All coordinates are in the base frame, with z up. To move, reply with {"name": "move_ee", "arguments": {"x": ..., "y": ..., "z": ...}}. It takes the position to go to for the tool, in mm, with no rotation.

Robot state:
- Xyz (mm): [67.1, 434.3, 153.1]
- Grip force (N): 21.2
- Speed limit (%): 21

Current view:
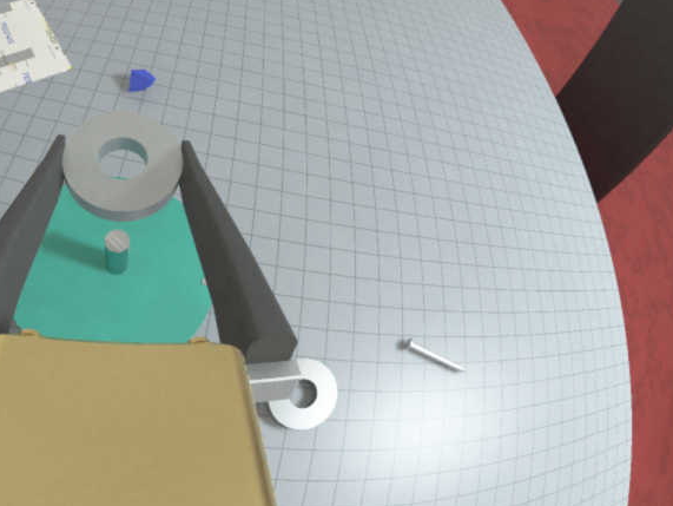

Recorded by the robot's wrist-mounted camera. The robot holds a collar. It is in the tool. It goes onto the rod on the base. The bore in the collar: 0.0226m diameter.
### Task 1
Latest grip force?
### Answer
21.2 N
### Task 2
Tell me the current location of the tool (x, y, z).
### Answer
[67.1, 434.3, 153.1]
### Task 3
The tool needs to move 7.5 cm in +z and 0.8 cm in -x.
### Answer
{"name": "move_ee", "arguments": {"x": 59.1, "y": 434.3, "z": 228.1}}
